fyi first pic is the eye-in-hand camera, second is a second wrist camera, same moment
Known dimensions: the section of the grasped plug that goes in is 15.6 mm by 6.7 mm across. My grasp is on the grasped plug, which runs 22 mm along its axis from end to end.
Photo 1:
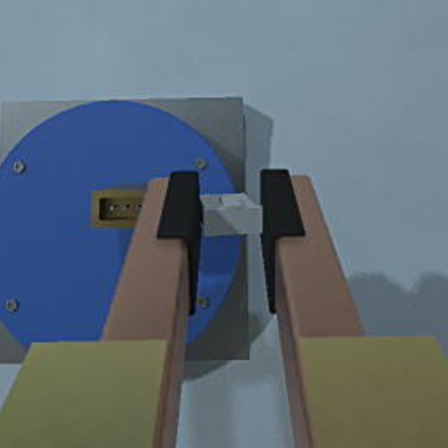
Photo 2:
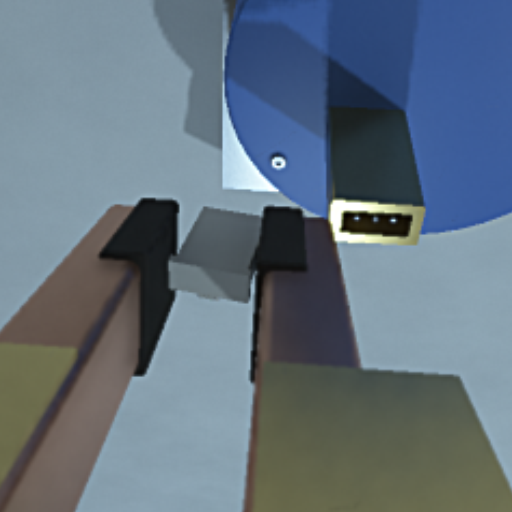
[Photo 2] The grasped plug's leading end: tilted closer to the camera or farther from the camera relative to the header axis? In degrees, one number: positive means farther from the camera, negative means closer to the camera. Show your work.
Leading end at [235, 223]
20 mm back along its center line: [211, 275]
If it were straight, that would be at [226, 287]
The difference has a component of 9.3 px closer to the camera
At about 3.36 px/mm, that's 9.3 / 3.36 = 2.8 mm
Its back end leans asin(2.8 / 20) = 8° that way, so its leading end points farther from the camera
Answer: 8
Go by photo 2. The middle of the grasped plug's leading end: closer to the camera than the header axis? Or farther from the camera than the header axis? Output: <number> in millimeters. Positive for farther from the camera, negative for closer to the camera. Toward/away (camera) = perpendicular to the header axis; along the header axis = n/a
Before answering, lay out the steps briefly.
Photo 2: leading end at [235, 223], header at [375, 223]
Photo 1: leading end at [221, 204], header at [123, 208]
Let g be the gap along the axis, d the offset away from photo 2's camera, and s the offset to the right in photo 2
s ≈ -32.4 mm
In photo 2 it looks -3.3 mm out along the axis: 0.67 g + 0.73 d + 0.11 s = -3.3
In photo 1 it looks 13.1 mm across the axis (down is positive): -0.93 d - 0.37 s = 13.1
Solving: g = 1.7 mm, d = -1.2 mm
Answer: -1.2
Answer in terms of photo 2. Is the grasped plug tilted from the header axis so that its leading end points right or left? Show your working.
Leading end at [235, 223]
20 mm back along its center line: [211, 275]
If it were straight, that would be at [226, 287]
The difference has a component of 15.1 px left
At about 4.8 px/mm, that's 15.1 / 4.8 = 3.1 mm
Its back end leans asin(3.1 / 20) = 9° that way, so its leading end points right
Answer: Right
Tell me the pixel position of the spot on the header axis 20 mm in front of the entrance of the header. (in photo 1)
[109, 215]
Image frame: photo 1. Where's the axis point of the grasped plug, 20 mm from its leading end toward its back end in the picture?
[232, 219]
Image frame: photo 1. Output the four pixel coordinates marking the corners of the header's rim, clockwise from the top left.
[99, 197], [148, 196], [148, 219], [98, 220]
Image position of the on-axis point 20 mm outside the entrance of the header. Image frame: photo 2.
[382, 288]
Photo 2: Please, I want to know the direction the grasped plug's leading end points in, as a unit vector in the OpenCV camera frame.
[0.22, -0.48, 0.85]
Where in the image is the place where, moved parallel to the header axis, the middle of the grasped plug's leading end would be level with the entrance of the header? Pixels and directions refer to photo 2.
[235, 217]
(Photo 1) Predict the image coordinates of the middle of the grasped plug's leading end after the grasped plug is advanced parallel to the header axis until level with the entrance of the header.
[221, 203]
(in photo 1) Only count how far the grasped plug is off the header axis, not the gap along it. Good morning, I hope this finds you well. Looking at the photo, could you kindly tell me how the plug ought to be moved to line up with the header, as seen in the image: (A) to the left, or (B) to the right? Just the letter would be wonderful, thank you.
A
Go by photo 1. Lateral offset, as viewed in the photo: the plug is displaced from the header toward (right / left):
Right
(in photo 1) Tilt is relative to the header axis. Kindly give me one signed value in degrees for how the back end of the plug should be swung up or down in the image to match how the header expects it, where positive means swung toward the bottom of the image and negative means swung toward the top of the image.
-7°
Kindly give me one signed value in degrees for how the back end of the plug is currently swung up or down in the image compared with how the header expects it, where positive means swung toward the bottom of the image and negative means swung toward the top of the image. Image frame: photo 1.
+7°
